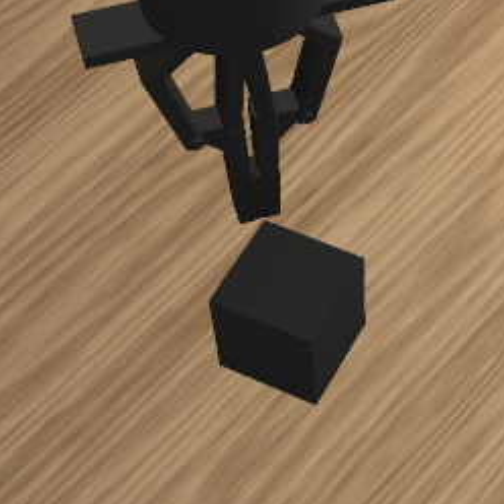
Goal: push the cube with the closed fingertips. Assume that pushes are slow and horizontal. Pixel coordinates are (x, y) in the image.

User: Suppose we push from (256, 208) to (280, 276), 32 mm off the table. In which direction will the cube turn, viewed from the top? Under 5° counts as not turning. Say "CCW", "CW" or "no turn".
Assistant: no turn

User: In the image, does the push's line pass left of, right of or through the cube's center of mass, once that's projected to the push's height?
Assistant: Through it

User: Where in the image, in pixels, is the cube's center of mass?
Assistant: (290, 312)

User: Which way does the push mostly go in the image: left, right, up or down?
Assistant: down
